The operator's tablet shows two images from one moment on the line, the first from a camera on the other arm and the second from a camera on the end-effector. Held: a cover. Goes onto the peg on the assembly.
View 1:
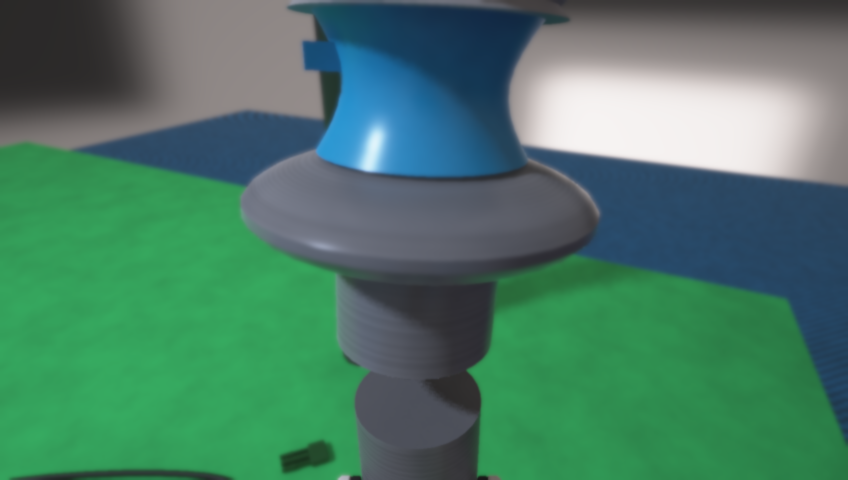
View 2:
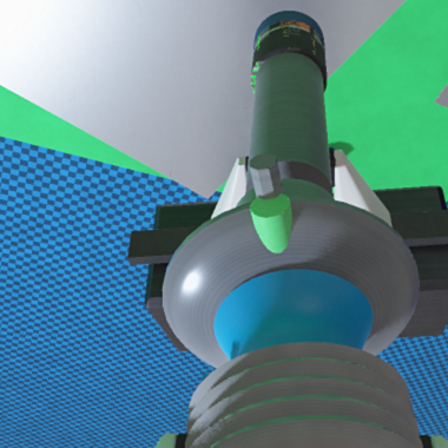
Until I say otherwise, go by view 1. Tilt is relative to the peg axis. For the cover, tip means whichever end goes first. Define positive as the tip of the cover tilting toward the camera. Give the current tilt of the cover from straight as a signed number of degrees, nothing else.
5
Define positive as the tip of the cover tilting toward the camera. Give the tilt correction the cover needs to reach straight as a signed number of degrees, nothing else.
-5
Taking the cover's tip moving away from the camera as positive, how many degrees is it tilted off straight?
-5°
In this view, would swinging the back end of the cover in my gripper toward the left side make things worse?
No
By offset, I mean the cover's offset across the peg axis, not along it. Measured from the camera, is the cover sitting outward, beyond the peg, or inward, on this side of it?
Outward
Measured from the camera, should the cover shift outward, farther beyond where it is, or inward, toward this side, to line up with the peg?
Inward
